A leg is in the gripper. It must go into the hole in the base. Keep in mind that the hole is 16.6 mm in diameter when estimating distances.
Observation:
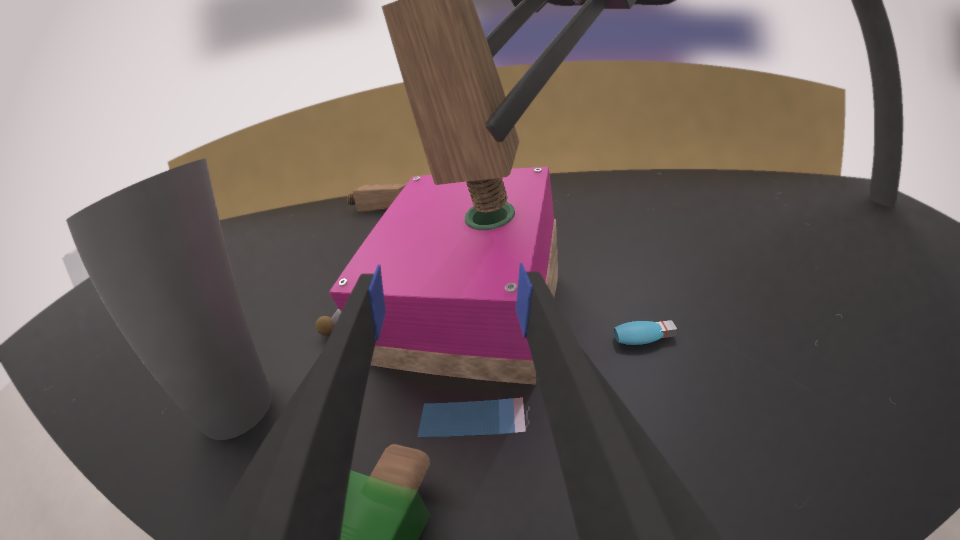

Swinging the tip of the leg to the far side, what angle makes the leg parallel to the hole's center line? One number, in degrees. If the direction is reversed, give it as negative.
-3
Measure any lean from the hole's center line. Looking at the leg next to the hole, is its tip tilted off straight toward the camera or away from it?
Its tip is tilted off away from the camera.
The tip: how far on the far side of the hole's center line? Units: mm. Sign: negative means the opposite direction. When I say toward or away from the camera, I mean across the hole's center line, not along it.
-3.0
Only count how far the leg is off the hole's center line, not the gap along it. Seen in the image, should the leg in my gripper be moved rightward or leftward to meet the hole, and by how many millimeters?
Leftward, 1.7 mm
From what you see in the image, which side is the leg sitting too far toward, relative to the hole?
The right
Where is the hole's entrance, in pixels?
(489, 212)
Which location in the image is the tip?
(490, 202)
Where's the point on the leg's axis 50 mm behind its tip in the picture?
(459, 98)
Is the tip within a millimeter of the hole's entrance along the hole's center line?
No
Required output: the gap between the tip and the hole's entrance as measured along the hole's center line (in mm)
7.0 mm
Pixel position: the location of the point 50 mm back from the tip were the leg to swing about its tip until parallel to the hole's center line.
(467, 94)
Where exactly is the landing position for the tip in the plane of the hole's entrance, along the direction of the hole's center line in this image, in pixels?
(493, 215)
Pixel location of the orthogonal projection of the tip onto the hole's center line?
(486, 199)
